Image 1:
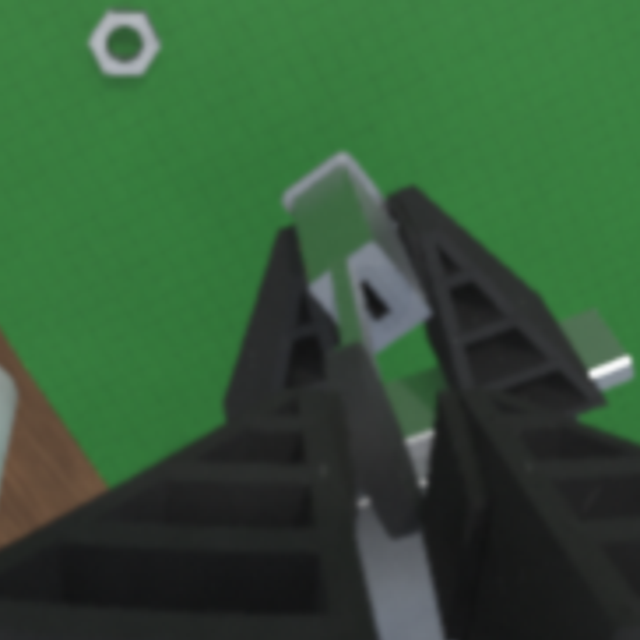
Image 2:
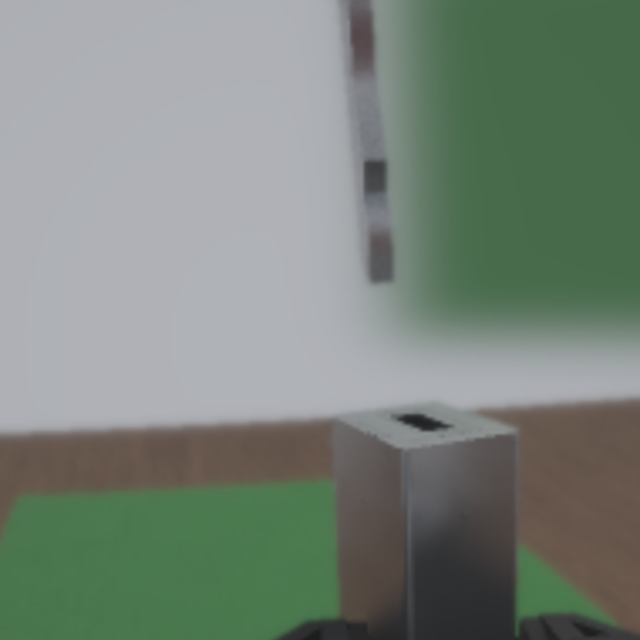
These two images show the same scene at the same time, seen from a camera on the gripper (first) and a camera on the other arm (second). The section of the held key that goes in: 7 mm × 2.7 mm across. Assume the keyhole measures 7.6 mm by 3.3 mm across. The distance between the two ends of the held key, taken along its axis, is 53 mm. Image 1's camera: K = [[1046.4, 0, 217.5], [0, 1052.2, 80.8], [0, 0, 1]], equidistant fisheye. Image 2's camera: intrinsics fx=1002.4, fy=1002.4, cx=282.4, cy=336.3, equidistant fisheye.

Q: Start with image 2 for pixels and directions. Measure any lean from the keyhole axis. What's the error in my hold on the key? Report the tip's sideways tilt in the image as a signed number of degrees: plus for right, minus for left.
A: 2°

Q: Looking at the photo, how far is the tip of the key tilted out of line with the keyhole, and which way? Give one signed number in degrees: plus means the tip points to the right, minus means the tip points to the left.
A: 2°

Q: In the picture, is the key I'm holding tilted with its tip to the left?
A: No

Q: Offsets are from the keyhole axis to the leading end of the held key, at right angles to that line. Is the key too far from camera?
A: Yes

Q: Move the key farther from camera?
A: No

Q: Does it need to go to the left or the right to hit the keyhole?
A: right

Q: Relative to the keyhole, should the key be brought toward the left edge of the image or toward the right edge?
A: It should be brought toward the right edge.

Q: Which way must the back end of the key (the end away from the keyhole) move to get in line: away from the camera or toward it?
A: Toward it

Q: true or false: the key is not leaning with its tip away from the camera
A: true
